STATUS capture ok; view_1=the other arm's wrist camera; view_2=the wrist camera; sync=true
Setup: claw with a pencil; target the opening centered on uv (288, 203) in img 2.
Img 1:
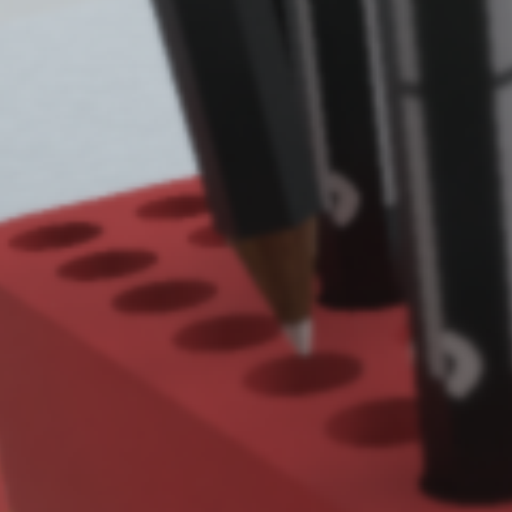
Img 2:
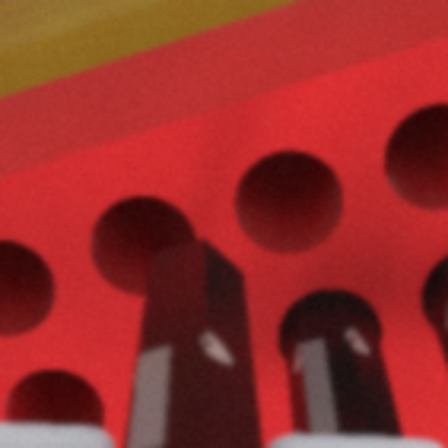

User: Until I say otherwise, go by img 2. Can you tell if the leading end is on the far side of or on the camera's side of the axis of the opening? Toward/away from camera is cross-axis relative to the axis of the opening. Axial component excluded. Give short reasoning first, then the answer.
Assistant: Img 2: leading end at (193, 256), opening at (288, 203)
Img 1: leading end at (304, 351), opening at (229, 332)
Let g be the gap along the axis, d the offset away from img 2's camera, and s the offset to the right in img 2
s ≈ -9.5 mm
In img 2 it looks 3.8 mm out along the axis: 0.32 g + 0.94 d + 0.1 s = 3.8
In img 1 it looks -2.5 mm out along the axis: 0.95 g + 0.04 d + 0.31 s = -2.5
Solving: g = 0.3 mm, d = 5.0 mm
Final answer: Far side
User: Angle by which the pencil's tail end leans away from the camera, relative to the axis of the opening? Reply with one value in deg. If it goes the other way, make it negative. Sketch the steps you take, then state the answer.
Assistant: If it were straight, the pencil would be seen about 21° from end-on
It's seen about 14° from end-on
Its tail end leans 21 - 14 = 7° towards the camera, so its leading end points away from the camera
Final answer: -7
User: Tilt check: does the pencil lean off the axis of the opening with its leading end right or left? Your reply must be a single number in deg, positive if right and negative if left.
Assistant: -1
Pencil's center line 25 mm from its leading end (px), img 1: (229, 68)
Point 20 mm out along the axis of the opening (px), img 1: (196, 113)
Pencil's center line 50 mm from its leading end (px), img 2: (190, 435)
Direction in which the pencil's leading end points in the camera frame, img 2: [0.02, -0.35, 0.94]
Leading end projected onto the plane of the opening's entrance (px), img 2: (193, 255)
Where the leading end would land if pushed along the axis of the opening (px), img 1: (304, 354)
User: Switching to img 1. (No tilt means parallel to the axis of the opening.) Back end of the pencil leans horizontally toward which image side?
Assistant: Left
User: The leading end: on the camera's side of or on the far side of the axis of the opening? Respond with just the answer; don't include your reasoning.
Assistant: Camera's side
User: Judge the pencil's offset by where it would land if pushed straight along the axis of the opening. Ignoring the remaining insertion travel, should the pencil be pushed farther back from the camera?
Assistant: Yes.
